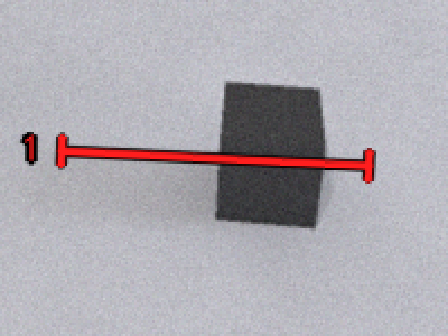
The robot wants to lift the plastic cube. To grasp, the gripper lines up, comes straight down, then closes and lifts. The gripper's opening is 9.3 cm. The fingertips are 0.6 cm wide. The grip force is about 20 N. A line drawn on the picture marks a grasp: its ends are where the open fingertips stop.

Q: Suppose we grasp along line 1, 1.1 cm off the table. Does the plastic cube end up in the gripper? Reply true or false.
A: true
